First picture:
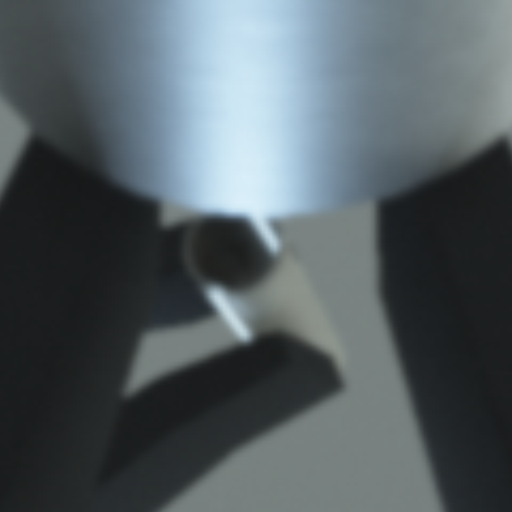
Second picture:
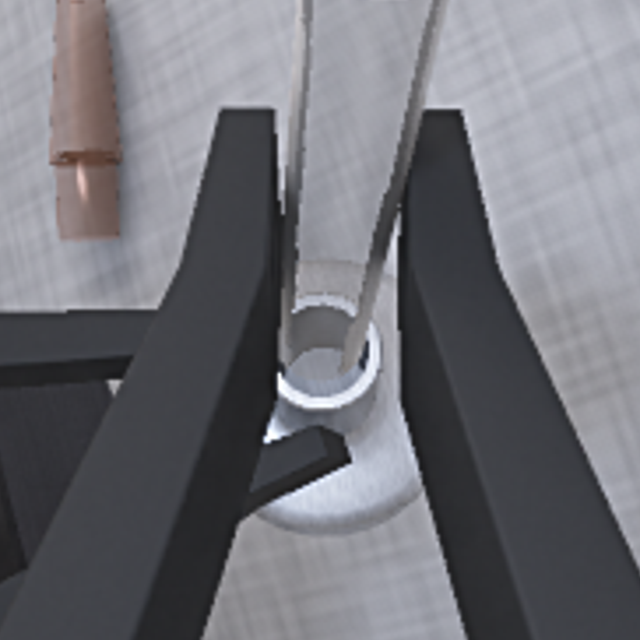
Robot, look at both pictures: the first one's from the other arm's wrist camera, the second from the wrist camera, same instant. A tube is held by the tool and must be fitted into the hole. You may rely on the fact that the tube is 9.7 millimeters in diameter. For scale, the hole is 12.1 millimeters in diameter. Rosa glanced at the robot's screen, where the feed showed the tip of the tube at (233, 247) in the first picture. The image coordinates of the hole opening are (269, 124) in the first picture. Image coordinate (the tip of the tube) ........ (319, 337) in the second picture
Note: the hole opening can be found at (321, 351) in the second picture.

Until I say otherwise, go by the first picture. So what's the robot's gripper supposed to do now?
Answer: Swing the tube's tail end 7.5 degrees to the left and 6.3 degrees nearer to the camera, pivoting on its tip. Shift the tube 3.5 mm to the right and 0.9 mm further from the camera. Then slide it straight in.
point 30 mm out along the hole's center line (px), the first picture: (269, 247)
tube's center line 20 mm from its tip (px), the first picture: (260, 288)
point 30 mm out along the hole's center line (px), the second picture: (317, 300)
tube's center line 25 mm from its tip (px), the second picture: (334, 243)
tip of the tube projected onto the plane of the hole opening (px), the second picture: (322, 378)
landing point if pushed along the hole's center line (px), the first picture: (227, 135)
